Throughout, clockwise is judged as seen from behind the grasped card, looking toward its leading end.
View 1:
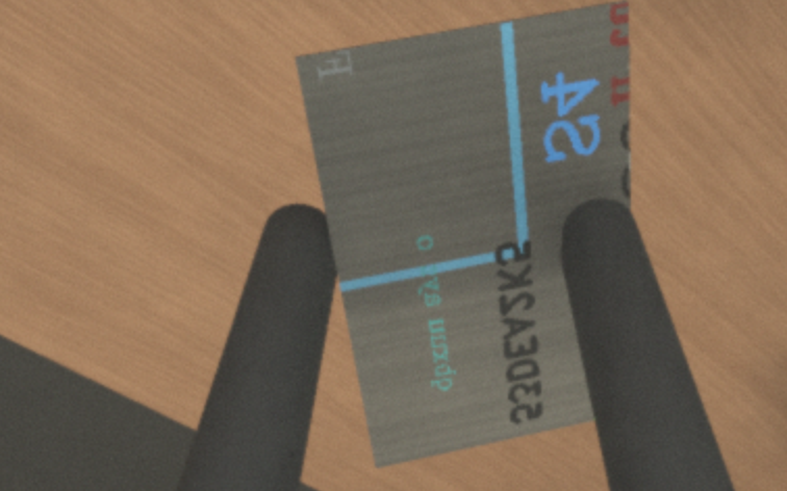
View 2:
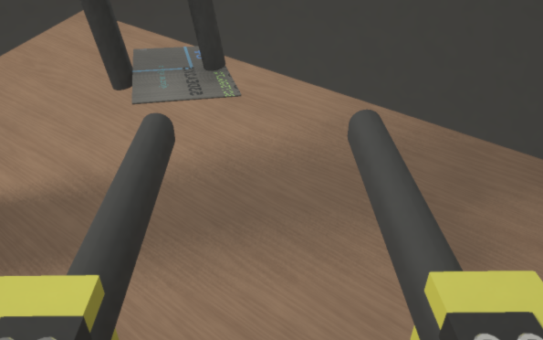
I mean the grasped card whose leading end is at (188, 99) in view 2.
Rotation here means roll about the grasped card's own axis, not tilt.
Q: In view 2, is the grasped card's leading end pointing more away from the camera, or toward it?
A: Toward
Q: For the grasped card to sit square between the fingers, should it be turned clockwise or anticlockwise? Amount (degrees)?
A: Clockwise, 11 degrees
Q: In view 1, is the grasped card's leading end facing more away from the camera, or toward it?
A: Away
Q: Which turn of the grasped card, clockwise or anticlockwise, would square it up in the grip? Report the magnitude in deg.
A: Clockwise, 11 degrees
